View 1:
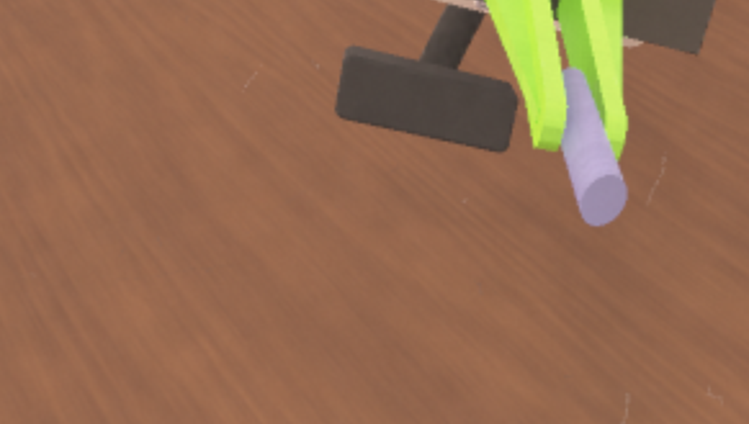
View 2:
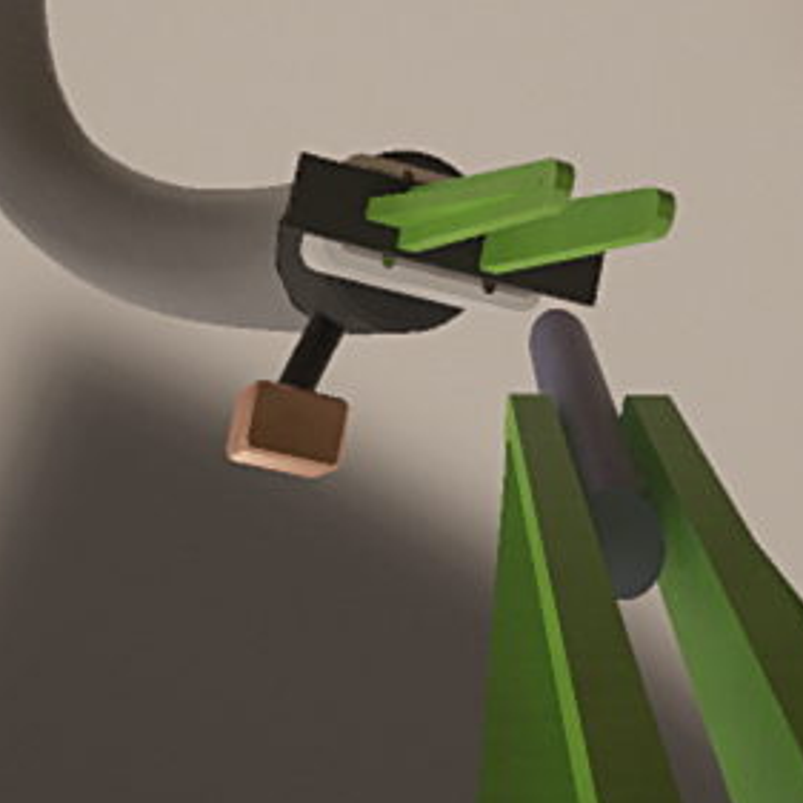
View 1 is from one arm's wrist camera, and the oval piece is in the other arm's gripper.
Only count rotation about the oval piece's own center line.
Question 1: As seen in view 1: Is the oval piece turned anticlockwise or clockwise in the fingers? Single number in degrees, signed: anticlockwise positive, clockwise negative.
-13

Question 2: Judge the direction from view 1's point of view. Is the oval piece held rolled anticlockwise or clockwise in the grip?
Clockwise

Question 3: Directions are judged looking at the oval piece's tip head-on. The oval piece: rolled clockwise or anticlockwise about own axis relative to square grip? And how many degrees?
Clockwise, 13 degrees

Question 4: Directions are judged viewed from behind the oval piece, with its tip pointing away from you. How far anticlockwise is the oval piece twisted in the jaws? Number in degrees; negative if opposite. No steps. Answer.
13
